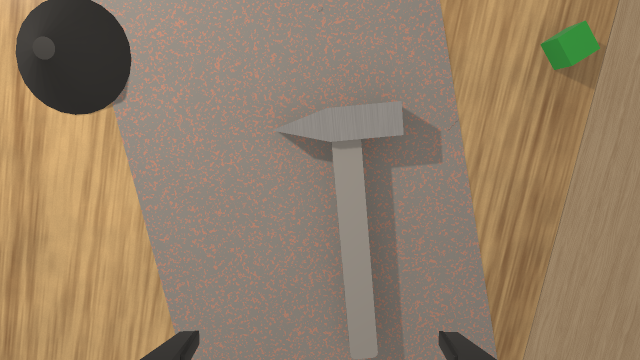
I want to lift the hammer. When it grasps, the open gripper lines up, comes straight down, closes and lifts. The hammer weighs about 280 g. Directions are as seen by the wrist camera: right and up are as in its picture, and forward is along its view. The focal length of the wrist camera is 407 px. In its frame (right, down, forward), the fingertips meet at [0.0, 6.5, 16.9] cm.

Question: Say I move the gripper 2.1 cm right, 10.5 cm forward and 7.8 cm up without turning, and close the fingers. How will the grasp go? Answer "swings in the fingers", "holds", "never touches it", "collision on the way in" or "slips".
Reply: holds

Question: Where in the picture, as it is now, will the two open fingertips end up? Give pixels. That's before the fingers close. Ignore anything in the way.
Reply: [277, 161] and [424, 161]

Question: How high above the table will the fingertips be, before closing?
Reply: 1.4 cm
